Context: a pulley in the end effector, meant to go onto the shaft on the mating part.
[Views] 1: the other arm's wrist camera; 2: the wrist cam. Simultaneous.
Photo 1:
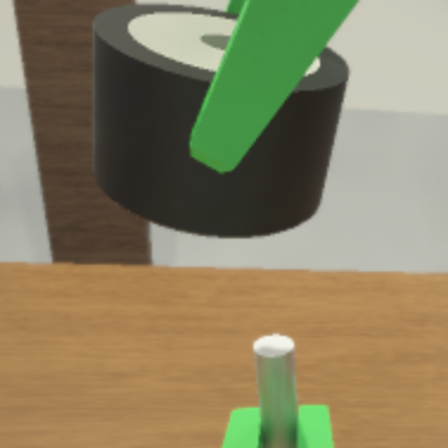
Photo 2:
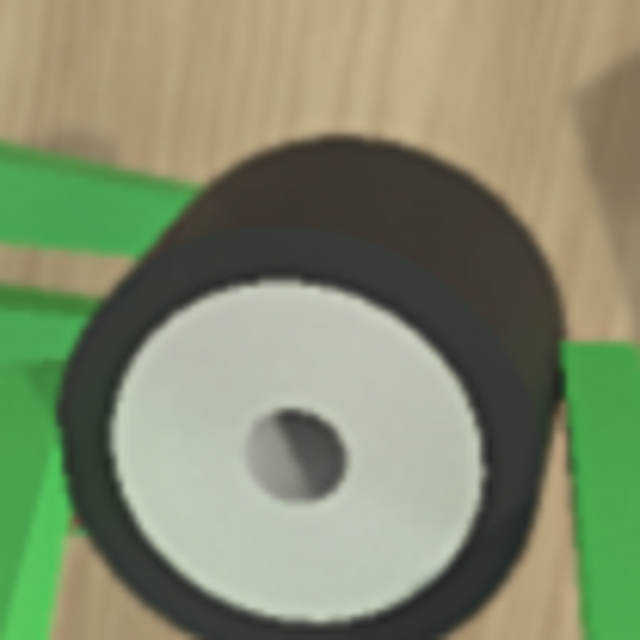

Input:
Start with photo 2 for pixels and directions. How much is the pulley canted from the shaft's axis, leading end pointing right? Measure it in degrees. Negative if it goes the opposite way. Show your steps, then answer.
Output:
Leading end at (357, 332)
20 mm back along its center line: (297, 452)
If it were straight, that would be at (337, 392)
The difference has a component of 41.3 px left
At about 14.84 px/mm, that's 41.3 / 14.84 = 2.8 mm
Its rear end leans asin(2.8 / 20) = 8° that way, so its leading end points right
Answer: 8
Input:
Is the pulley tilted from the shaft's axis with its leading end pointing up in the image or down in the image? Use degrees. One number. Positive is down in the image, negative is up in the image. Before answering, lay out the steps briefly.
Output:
Leading end at (357, 332)
20 mm back along its center line: (297, 452)
If it were straight, that would be at (337, 392)
The difference has a component of 62.7 px down in the image
At about 14.49 px/mm, that's 62.7 / 14.49 = 4.3 mm
Its rear end leans asin(4.3 / 20) = 12° that way, so its leading end points up in the image
Answer: -12
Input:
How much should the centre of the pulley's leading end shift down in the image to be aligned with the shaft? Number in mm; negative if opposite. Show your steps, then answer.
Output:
Leading end at (357, 332), shaft at (357, 347)
Gap along the axis ≈ 28.8 mm
Pushed straight on, it lands at (377, 272)
Its miss has a component of 75.5 px up in the image
Scale that way ≈ 10.25 px/mm
Offset = 75.5 / 10.25 = 7.4 mm
Answer: 7.4
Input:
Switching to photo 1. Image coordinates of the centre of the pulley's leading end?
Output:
(211, 182)
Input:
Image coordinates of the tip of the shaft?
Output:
(273, 345)
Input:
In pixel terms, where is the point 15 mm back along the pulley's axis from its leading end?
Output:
(222, 84)
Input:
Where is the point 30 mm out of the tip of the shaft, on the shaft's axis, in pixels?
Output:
(259, 175)
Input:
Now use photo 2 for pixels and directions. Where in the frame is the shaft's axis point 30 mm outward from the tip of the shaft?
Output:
(331, 428)
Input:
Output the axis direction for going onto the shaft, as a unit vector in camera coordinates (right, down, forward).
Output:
[-0.02, -0.05, 1.00]
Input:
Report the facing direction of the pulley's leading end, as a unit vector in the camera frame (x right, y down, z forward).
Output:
[0.12, -0.26, 0.96]
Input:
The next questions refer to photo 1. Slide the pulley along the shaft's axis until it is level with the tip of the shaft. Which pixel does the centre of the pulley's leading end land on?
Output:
(230, 343)
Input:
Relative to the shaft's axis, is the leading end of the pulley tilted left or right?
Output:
Left
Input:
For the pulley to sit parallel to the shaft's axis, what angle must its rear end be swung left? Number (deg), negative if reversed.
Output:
12
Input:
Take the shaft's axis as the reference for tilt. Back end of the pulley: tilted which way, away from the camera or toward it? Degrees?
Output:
Toward the camera, 9°
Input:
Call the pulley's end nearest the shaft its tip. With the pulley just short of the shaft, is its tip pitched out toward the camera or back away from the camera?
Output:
Back away from the camera
